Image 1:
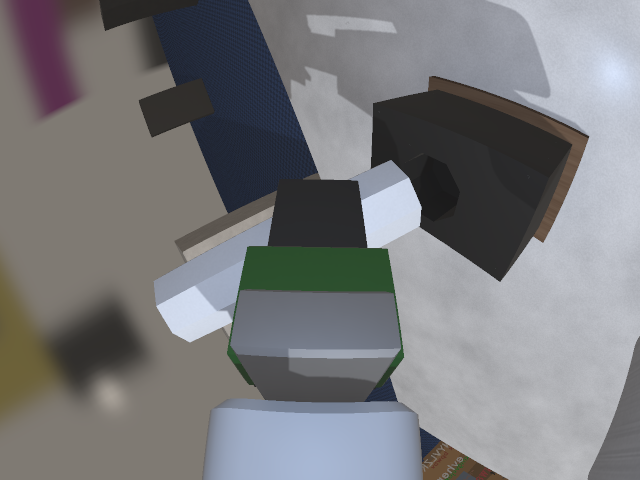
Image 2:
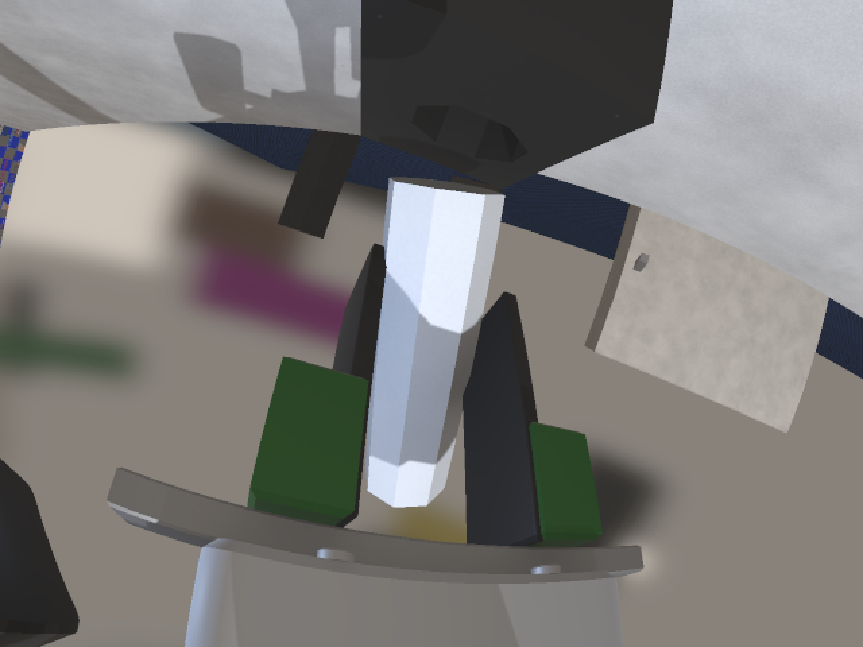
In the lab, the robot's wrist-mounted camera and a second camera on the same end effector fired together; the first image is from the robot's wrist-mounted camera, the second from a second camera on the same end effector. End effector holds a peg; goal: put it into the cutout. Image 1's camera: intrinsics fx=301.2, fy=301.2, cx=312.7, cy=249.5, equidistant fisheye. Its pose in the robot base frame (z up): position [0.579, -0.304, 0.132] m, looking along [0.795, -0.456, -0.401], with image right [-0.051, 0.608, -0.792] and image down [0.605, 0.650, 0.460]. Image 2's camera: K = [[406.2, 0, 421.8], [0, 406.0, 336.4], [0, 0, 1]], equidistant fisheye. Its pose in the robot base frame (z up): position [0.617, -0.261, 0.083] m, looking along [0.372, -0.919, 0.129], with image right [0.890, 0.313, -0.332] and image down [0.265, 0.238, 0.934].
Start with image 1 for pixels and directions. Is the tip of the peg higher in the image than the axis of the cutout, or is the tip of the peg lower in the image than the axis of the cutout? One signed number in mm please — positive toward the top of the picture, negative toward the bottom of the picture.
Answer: +3.3
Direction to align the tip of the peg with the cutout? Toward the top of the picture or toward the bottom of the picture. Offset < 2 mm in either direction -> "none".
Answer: down
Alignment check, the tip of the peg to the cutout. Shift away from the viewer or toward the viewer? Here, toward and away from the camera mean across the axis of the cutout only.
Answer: toward
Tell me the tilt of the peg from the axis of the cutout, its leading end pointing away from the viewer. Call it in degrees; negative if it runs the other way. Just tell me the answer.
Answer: -21.4
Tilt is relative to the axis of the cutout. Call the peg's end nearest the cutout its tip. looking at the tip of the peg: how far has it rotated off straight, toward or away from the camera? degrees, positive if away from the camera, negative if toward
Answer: -21.4°
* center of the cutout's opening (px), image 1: x=428, y=188
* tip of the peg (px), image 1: x=400, y=193
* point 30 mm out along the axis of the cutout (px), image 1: x=370, y=223
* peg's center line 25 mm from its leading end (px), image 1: x=335, y=226
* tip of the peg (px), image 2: x=446, y=185
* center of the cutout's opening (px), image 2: x=467, y=135
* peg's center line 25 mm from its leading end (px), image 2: x=430, y=292
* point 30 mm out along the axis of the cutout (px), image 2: x=420, y=267
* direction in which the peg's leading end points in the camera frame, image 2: [0.12, -0.89, -0.44]
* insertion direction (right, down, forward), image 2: [0.33, -0.93, -0.13]
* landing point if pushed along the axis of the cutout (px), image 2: x=462, y=140
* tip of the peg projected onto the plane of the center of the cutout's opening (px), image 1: x=419, y=183
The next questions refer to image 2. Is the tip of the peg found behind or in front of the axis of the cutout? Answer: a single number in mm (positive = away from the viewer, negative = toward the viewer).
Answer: +4.2
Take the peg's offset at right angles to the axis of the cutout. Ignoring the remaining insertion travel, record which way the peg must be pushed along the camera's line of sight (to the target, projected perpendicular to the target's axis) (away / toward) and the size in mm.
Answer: Toward, 4.2 mm
